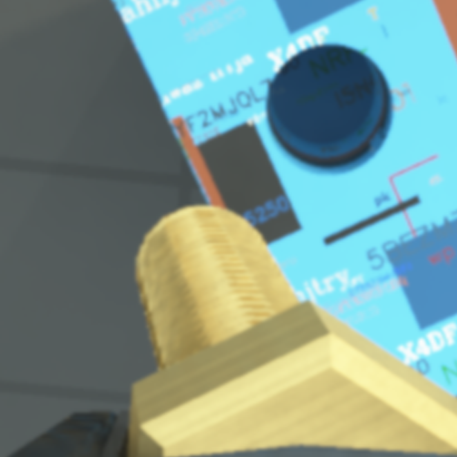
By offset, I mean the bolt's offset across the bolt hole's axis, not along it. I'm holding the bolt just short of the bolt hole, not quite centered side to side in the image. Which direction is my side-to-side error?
Leftward.
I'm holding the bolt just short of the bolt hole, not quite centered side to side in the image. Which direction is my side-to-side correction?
Rightward.
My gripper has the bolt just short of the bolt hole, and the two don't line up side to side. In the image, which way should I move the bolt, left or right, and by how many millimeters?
Right, 19 mm
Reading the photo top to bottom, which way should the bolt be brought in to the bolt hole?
Toward the top
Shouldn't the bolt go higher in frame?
Yes
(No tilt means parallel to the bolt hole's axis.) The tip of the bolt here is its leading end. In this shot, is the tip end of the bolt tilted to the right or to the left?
It's tilted to the left.
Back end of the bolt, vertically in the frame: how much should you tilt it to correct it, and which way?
4°, up
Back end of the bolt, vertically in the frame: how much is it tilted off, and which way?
4°, down
